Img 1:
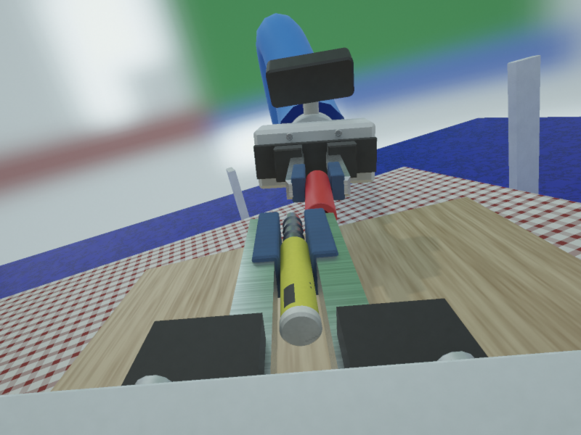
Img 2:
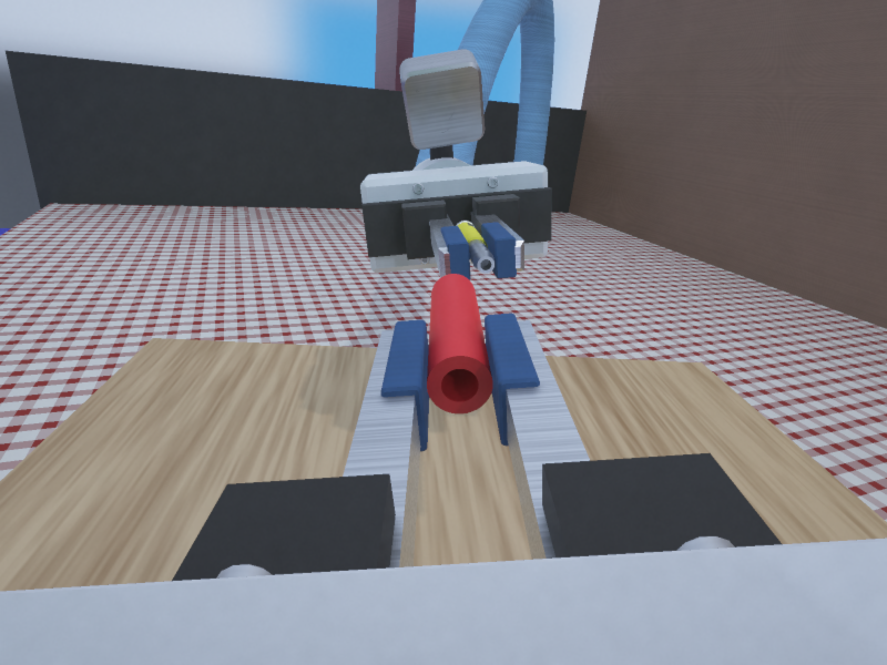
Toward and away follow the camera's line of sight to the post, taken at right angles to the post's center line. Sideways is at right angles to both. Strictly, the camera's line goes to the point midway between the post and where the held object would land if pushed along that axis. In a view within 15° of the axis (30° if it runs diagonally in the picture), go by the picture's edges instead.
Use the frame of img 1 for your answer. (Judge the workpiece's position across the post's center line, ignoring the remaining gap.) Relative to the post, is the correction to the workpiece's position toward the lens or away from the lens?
Toward the lens

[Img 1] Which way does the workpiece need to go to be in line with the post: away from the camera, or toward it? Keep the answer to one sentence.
It needs to go toward the camera.

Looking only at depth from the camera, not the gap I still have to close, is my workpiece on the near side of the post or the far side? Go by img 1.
It's on the far side.

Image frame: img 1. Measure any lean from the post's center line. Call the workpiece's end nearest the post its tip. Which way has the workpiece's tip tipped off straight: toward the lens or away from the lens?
Toward the lens, by 2°.

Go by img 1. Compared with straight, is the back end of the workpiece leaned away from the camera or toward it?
Away from the camera

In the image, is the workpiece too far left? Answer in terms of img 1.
No

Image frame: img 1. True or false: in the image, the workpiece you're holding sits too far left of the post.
False

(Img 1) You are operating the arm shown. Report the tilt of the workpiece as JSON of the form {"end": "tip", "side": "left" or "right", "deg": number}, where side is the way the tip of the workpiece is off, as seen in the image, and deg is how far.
{"end": "tip", "side": "left", "deg": 4}

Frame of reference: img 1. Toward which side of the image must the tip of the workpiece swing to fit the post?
Right
